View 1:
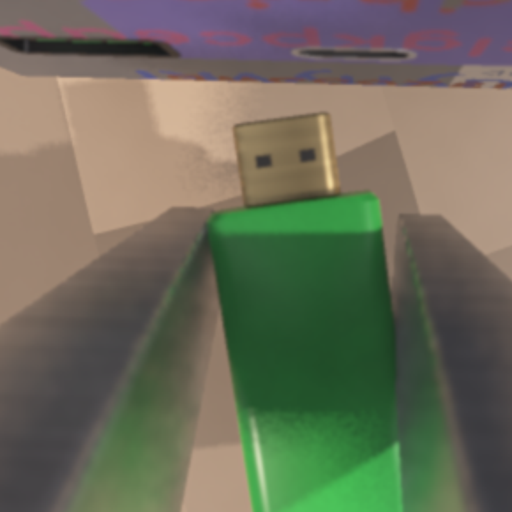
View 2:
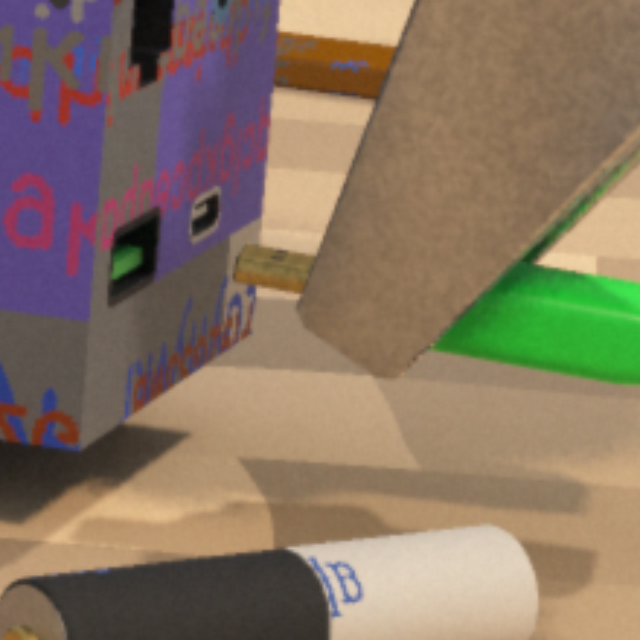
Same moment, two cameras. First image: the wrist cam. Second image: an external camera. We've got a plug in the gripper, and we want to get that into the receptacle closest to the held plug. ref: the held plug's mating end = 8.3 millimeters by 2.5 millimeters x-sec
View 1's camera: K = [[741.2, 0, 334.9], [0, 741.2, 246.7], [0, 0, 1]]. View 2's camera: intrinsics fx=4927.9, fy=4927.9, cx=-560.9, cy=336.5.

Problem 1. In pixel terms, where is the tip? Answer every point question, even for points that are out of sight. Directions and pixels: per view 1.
(280, 118)

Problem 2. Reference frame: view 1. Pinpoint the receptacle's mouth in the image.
(353, 53)

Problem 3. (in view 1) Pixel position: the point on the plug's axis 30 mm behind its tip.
(329, 459)

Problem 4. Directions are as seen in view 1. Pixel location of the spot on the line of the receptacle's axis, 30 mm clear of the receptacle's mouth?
(341, 427)

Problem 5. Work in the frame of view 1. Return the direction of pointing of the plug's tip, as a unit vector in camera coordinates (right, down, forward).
[-0.13, -0.98, -0.13]

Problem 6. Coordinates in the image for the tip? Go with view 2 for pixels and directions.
(238, 262)

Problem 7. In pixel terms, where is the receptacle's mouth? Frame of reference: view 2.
(205, 214)

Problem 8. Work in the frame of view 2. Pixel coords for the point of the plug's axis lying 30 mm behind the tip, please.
(589, 325)

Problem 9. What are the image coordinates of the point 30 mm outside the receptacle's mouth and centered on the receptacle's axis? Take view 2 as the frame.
(545, 257)

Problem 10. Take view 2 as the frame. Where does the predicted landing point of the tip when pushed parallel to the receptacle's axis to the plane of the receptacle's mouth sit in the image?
(183, 255)

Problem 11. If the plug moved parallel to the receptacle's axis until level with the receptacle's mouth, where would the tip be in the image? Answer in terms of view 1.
(282, 58)

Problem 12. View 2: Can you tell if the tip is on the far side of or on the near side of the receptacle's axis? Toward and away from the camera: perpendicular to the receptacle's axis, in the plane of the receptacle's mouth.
Near side

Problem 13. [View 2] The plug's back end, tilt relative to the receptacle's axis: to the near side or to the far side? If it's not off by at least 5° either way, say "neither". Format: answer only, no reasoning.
Far side

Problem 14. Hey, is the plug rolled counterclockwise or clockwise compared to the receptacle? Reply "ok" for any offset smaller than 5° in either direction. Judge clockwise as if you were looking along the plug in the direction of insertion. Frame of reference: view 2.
ok

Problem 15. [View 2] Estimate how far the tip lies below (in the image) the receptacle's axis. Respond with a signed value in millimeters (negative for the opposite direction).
+3.7

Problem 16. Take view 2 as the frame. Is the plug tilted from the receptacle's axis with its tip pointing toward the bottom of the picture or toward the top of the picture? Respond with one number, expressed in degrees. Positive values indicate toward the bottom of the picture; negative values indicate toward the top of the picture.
-2.9

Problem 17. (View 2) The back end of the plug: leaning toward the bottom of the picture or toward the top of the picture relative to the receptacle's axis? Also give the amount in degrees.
Down, 2.9°

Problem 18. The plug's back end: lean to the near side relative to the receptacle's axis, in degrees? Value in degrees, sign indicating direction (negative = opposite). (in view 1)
-4.4

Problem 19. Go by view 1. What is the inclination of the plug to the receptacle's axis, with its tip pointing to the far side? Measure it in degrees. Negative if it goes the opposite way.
-4.4
